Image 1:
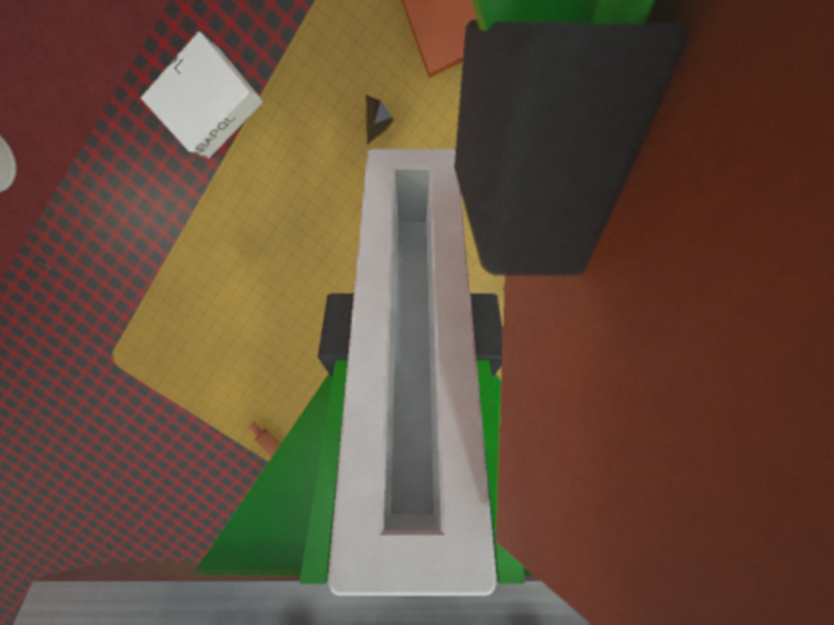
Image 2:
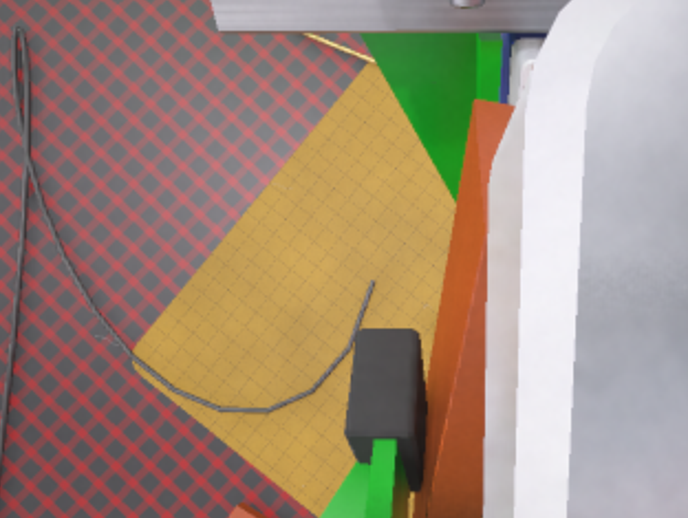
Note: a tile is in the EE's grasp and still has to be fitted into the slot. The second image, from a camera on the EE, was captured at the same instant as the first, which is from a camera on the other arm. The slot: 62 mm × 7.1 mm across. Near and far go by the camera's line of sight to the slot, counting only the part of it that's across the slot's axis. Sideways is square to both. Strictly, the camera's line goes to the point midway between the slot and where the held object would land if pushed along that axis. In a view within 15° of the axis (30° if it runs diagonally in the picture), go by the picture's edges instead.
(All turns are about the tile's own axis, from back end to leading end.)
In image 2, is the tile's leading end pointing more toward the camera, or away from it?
away
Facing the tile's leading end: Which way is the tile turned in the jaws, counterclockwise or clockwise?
counterclockwise
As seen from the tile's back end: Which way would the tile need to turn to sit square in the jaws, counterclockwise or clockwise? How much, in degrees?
counterclockwise, 9 degrees
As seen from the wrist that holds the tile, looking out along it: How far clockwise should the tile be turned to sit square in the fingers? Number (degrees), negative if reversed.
-9
